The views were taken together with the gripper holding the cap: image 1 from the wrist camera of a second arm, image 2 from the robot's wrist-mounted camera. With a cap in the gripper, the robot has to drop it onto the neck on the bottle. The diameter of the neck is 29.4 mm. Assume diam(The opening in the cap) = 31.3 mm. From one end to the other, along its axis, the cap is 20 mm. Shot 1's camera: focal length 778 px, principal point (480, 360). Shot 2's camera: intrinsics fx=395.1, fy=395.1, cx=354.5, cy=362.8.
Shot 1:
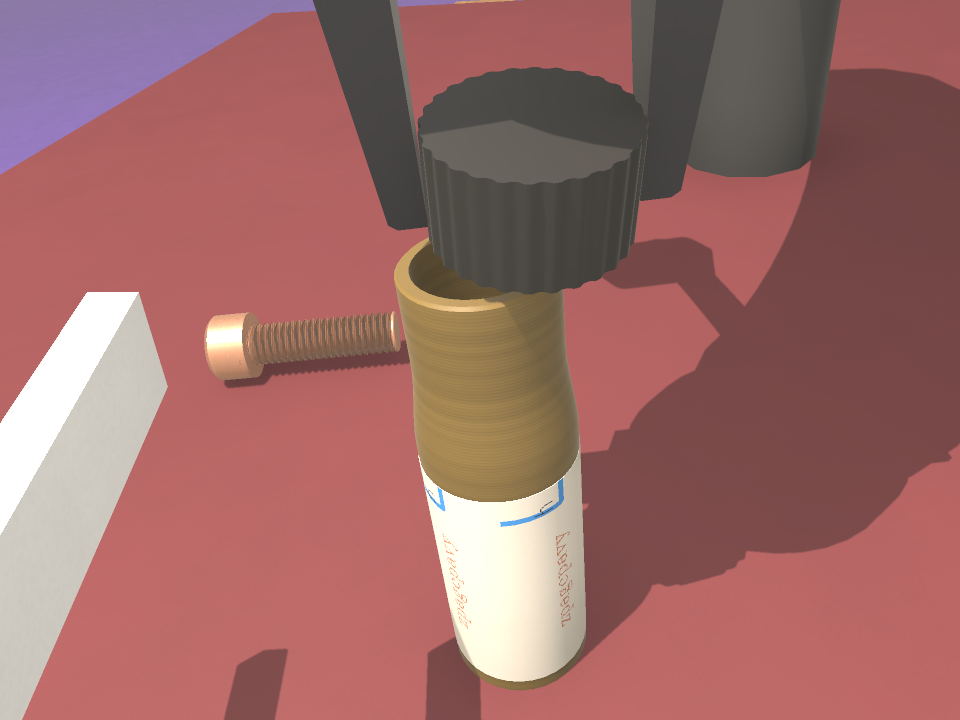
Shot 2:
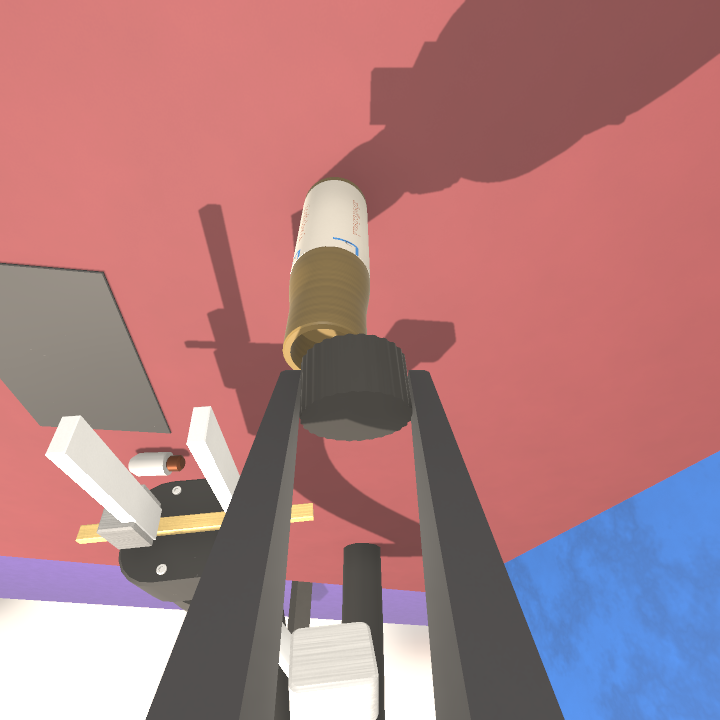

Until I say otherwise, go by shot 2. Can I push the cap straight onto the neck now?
No. Swing the cap's tail end 3° left and 9° closer to the camera, pivoting on its leading end. Shift the cap 9.8 mm left and 0.9 mm farther from the camera. Then push it straight on.
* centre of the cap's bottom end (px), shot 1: (531, 226)
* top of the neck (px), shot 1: (477, 262)
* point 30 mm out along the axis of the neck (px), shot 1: (456, 88)
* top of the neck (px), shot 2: (325, 354)
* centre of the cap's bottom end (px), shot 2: (353, 365)
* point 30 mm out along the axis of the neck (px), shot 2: (319, 427)
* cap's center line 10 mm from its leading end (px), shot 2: (355, 391)
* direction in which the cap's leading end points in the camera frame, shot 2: [-0.05, -0.83, 0.55]
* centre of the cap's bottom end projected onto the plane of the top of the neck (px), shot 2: (353, 354)
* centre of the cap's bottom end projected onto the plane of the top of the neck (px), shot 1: (533, 254)
